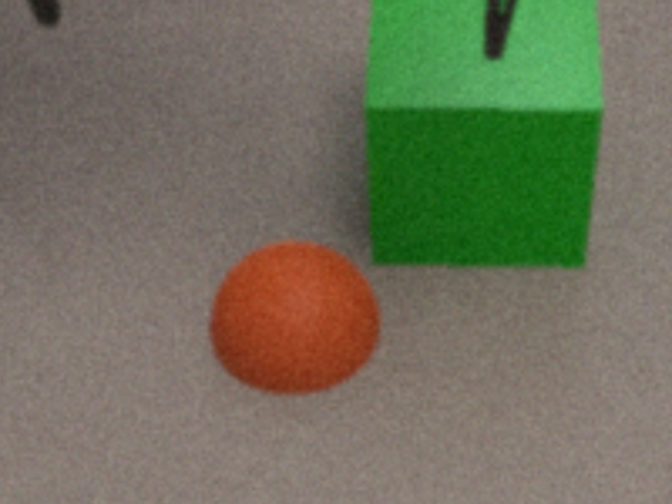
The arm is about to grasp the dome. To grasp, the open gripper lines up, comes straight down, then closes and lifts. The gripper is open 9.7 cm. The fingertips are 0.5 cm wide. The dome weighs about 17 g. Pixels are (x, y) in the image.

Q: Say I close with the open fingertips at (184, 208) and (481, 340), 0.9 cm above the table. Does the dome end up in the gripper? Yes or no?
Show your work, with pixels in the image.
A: Way in: clear.
The fingers overlap it by 1.1 cm from their tips.
They meet a corner or a slope.
That's too steep for friction to hold.
Answer: No
